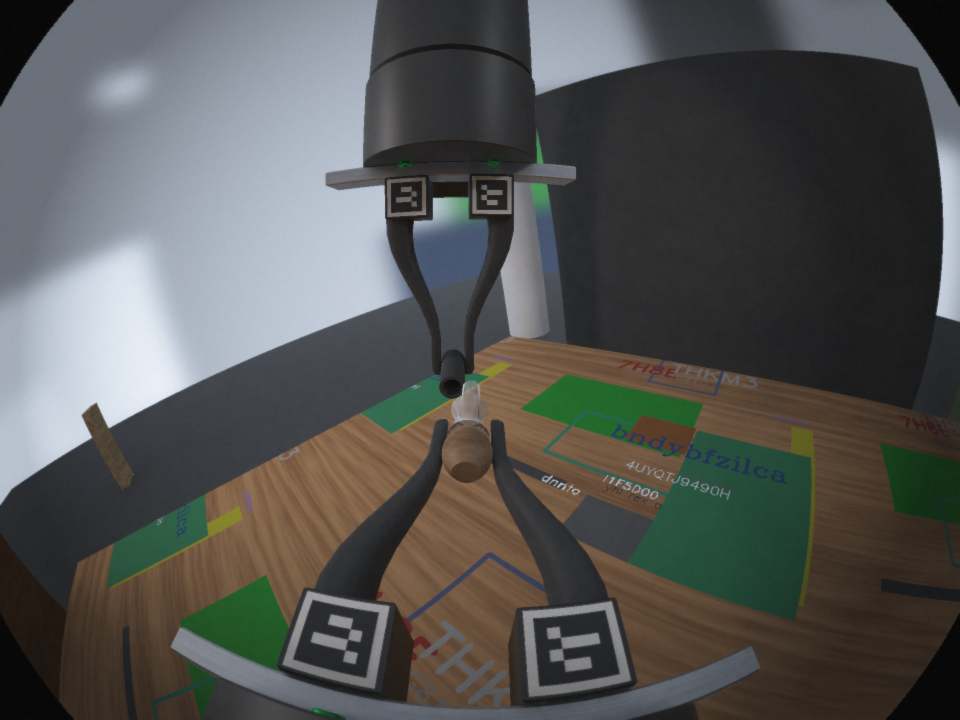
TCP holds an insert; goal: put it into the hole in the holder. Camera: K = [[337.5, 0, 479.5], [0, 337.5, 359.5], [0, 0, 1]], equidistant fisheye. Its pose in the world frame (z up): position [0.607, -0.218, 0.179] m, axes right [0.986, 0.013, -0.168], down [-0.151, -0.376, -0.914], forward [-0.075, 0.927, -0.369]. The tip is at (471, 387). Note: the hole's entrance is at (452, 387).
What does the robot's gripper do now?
Swing the insert's back end 3° right and 2° away from the camera, pivoting on its tip. Move the insert 7.5 mm left and 1.5 mm away from the camera. Then slide it straight in.
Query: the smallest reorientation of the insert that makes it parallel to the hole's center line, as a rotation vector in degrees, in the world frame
[3, 0, 3]
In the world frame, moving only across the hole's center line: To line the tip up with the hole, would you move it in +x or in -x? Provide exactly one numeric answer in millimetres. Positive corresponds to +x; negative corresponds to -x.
-7.6
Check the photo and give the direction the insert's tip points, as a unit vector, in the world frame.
[0.00, 1.00, 0.03]
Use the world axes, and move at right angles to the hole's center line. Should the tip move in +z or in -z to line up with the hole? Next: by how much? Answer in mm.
-z, 0.2 mm
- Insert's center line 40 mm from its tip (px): (467, 454)
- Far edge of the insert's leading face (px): (471, 394)
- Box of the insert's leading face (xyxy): [462, 379, 479, 394]
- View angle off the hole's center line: 31°
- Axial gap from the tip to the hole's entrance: 2.3 mm
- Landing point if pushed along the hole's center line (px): (471, 384)
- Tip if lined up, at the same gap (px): (452, 390)
